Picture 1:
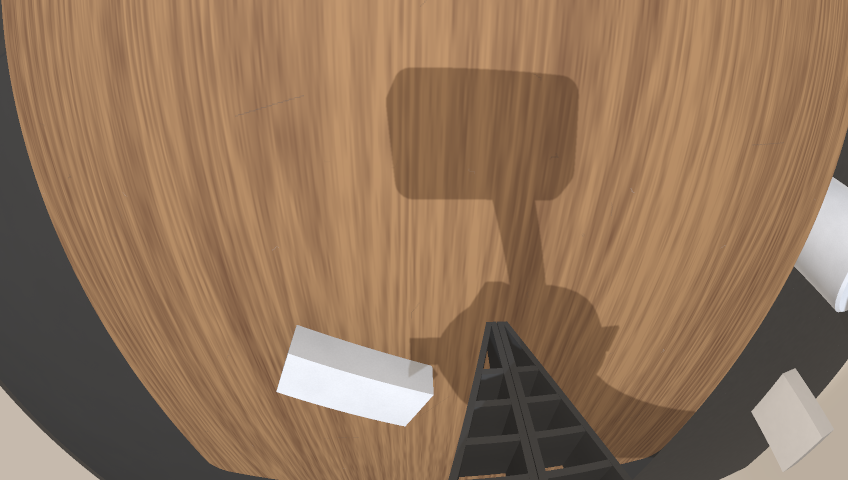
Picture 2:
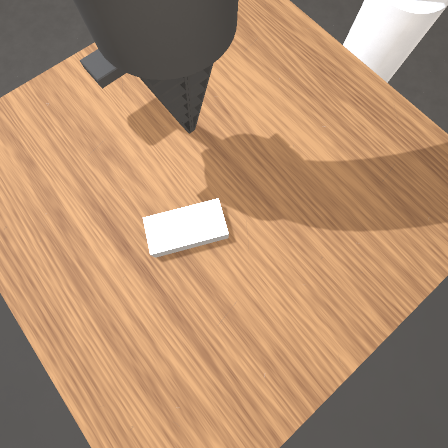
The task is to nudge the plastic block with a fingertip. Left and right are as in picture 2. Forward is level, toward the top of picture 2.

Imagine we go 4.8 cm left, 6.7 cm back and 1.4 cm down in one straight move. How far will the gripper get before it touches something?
All the way
